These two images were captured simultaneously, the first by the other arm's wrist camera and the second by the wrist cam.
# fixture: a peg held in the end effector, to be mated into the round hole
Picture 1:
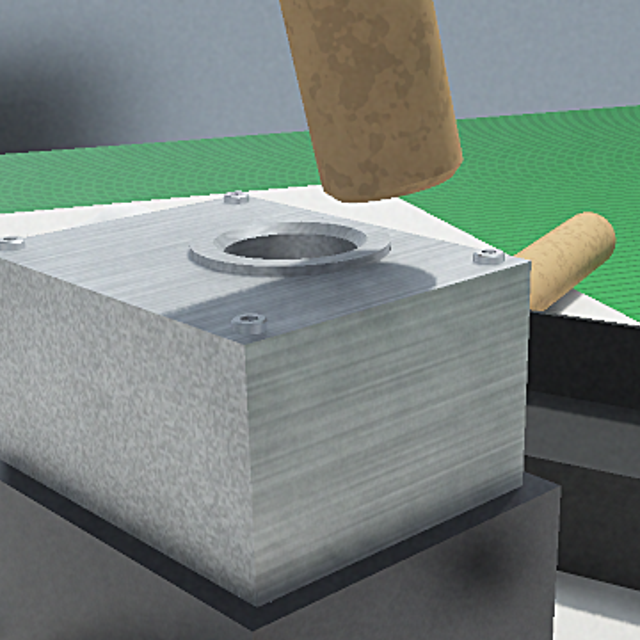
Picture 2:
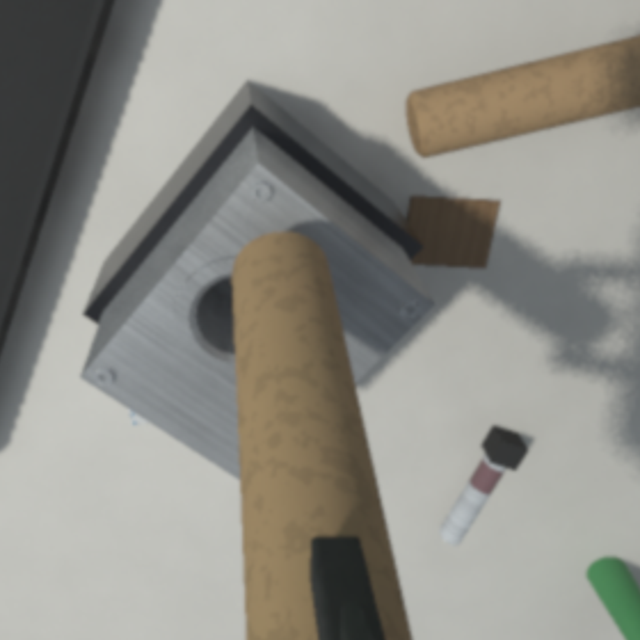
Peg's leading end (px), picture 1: (394, 185)
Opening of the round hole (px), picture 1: (290, 239)
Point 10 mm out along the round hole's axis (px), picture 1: (288, 187)
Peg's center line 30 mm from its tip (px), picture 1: (358, 12)
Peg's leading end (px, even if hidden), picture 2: (279, 268)
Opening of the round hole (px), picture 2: (239, 319)
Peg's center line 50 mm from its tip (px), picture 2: (297, 402)
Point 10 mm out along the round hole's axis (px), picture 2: (240, 335)
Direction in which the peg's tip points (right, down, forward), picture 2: [-0.03, -0.59, 0.80]
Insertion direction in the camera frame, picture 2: [-0.01, -0.42, 0.91]
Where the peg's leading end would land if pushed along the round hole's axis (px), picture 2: (277, 250)
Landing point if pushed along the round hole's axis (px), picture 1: (395, 255)

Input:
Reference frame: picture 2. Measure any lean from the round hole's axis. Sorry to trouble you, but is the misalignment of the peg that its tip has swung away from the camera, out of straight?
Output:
No

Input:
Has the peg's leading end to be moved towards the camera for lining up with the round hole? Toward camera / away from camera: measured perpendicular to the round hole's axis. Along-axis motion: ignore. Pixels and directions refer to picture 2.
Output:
No

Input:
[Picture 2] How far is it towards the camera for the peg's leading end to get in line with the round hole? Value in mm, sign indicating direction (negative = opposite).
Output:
-20.2

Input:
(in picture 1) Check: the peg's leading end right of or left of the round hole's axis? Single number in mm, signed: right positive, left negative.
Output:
19.5

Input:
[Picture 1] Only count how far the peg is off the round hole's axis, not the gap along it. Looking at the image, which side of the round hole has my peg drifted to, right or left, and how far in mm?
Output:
Right, 19.5 mm
